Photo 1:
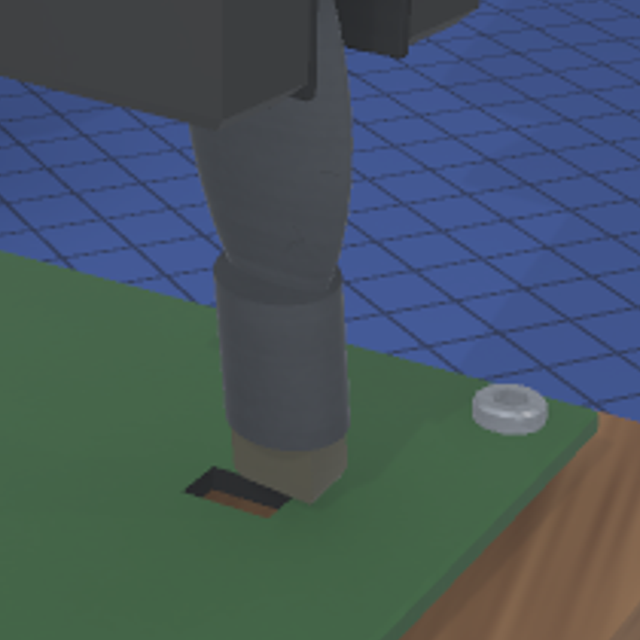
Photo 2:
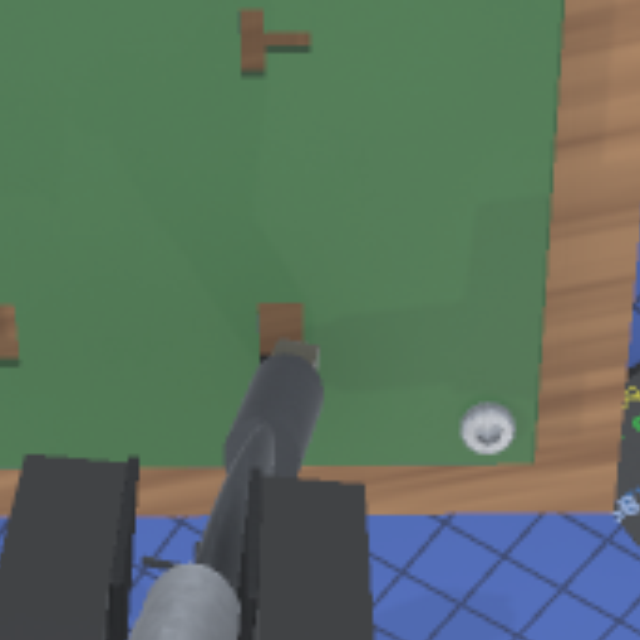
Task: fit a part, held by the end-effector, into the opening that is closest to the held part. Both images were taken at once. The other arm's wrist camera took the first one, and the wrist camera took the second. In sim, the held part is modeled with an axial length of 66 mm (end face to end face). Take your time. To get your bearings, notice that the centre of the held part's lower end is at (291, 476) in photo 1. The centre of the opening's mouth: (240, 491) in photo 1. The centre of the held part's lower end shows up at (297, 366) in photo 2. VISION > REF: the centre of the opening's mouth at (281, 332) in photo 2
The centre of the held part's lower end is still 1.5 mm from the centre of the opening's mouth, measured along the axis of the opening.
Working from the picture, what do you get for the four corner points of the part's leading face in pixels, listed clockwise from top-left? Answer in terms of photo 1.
(242, 476), (272, 448), (341, 475), (311, 504)
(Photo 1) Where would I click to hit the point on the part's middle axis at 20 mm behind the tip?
(275, 249)
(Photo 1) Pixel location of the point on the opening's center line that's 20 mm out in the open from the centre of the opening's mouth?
(249, 244)
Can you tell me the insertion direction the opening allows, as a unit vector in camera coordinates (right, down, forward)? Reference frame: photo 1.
[-0.02, 0.95, 0.32]
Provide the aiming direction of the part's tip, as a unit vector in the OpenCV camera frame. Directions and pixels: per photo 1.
[0.09, 0.88, 0.47]
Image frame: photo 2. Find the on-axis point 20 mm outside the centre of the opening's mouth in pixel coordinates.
(279, 433)
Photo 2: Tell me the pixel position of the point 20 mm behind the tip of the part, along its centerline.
(257, 469)
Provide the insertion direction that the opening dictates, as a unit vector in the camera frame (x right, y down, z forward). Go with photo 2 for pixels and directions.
[0.05, -0.52, 0.85]
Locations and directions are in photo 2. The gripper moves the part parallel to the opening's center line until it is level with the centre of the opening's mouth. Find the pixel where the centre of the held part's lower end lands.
(297, 359)
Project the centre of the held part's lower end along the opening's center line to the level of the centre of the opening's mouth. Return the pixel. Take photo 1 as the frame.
(290, 494)
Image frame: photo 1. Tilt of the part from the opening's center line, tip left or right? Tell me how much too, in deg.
5° right
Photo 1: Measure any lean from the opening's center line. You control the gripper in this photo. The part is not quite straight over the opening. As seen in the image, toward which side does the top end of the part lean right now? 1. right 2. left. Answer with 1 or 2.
2
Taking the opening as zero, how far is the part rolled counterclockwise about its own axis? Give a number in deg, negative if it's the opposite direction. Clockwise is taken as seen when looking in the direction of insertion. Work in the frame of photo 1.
-7
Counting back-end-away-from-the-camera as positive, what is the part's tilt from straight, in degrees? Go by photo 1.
-10 degrees
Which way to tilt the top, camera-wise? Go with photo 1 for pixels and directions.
Away from the camera.
